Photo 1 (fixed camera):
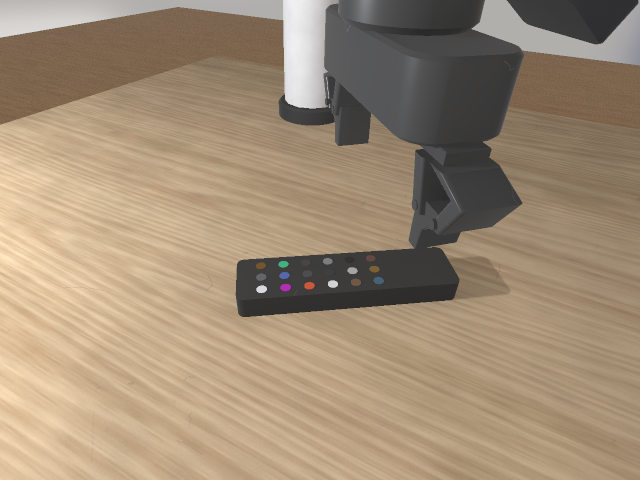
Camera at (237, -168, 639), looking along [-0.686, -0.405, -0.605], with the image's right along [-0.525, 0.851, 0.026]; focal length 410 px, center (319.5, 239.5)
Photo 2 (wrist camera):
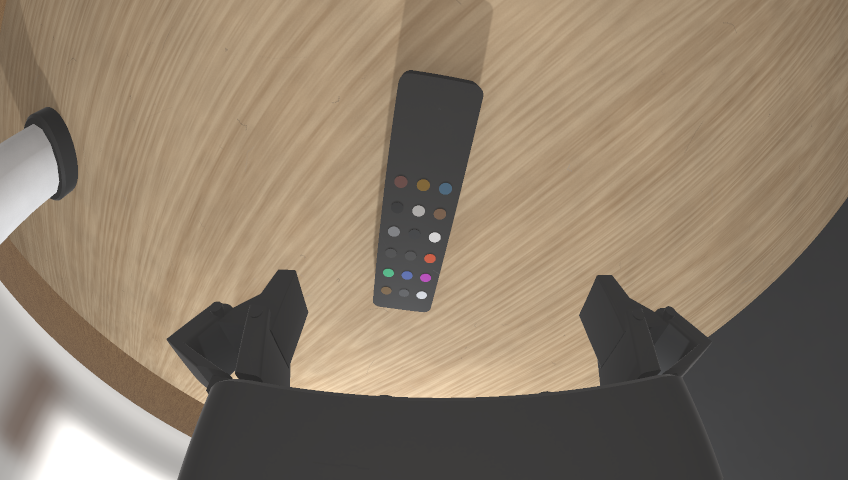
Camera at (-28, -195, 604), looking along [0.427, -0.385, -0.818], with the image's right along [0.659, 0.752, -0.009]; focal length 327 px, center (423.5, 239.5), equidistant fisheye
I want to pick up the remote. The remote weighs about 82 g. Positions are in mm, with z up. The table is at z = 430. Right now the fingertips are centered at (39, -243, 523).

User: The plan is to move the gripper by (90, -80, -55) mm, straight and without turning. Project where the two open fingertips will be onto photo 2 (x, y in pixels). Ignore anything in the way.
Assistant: (362, 357) and (507, 359)

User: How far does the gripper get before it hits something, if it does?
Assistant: All the way

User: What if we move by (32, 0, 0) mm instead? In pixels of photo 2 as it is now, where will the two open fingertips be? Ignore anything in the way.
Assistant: (365, 336) and (609, 331)

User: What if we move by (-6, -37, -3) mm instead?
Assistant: (250, 316) and (500, 328)
